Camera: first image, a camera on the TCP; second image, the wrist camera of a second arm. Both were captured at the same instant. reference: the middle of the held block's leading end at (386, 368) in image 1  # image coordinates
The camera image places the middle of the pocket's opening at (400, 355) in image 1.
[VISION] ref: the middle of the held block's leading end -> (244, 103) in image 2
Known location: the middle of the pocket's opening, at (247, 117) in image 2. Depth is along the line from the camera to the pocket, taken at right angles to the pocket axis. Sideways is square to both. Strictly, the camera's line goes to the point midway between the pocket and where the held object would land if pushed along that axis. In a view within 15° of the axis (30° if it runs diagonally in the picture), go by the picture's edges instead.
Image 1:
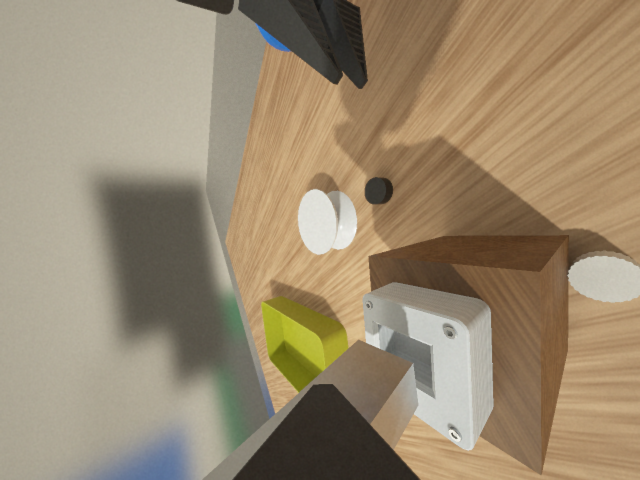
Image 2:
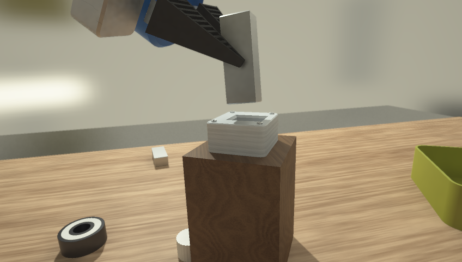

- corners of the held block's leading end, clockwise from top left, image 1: (361, 340), (412, 362), (417, 400), (366, 372)
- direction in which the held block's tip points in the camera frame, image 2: [0.08, 0.99, 0.12]
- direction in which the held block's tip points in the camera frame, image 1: [0.73, -0.23, 0.65]
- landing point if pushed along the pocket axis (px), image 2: (244, 118)
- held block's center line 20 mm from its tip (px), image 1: (357, 403)
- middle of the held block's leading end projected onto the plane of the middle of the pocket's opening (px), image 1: (403, 354)
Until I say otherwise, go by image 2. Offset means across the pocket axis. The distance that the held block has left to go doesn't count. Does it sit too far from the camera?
No.
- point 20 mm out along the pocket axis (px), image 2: (247, 93)
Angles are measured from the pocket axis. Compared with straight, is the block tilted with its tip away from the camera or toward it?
It's tilted with its tip toward the camera.
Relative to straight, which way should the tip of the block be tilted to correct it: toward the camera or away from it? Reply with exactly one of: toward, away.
away
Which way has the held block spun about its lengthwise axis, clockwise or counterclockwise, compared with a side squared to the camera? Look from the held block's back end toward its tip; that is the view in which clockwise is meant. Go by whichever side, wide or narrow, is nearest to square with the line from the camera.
clockwise
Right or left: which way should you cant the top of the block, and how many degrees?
Right, 3 degrees
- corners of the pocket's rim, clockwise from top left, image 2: (228, 119), (236, 115), (265, 116), (259, 120)
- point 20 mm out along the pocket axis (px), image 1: (371, 378)
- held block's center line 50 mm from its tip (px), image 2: (239, 40)
